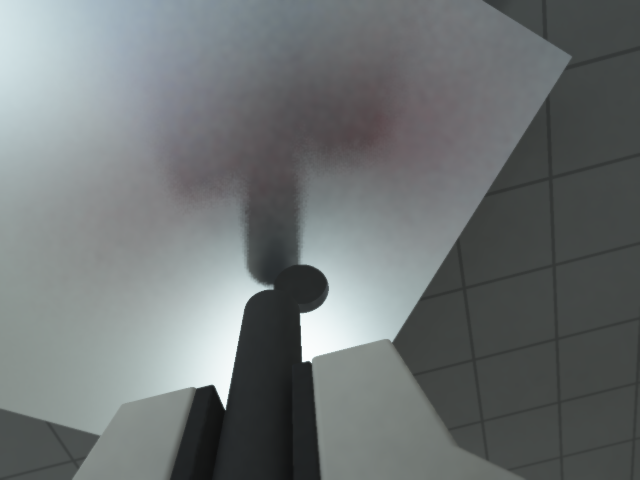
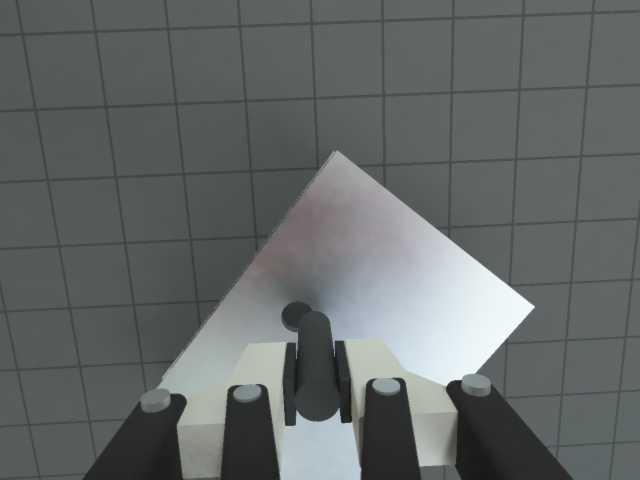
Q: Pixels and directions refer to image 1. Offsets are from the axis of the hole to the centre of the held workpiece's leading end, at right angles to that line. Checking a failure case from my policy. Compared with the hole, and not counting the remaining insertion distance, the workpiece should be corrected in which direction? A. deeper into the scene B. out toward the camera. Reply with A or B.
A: B
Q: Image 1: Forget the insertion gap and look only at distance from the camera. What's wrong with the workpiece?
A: Too far from the camera.
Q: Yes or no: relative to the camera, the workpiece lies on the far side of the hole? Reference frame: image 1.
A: Yes
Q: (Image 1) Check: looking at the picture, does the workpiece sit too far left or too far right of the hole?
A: Too far left
